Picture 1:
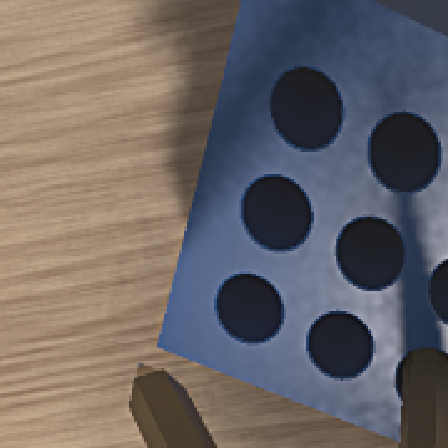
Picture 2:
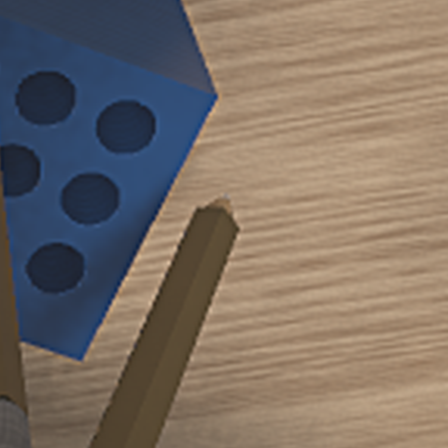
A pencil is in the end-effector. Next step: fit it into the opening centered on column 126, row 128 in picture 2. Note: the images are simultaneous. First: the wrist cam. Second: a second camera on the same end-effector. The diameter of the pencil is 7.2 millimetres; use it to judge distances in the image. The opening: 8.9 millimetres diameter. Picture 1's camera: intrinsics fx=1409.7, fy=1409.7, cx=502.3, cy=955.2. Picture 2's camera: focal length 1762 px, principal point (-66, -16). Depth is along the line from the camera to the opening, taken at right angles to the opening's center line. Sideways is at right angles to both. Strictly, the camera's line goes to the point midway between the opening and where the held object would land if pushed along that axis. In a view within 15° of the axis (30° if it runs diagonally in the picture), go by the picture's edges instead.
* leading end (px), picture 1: (141, 365)
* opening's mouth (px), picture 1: (249, 309)
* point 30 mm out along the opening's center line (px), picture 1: (223, 401)
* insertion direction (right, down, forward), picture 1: [-0.02, -0.70, 0.72]
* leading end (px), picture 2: (226, 196)
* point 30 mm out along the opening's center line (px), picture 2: (153, 231)
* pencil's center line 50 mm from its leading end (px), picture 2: (145, 391)
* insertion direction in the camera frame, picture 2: [-0.02, -0.38, 0.93]
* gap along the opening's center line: 20.1 mm
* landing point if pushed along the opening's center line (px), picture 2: (202, 129)
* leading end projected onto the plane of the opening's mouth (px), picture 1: (164, 306)
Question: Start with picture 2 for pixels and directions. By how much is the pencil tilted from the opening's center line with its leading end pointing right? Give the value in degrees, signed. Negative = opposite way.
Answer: 19
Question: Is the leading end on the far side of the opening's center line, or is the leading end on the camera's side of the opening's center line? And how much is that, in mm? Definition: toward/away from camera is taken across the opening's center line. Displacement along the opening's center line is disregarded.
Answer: far side, 3.8 mm
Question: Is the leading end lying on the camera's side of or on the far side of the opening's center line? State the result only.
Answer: far side
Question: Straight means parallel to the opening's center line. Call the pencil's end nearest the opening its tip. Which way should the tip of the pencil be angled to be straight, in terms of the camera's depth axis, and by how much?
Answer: Toward the camera, 8°
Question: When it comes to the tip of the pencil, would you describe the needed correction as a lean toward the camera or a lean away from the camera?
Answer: Toward
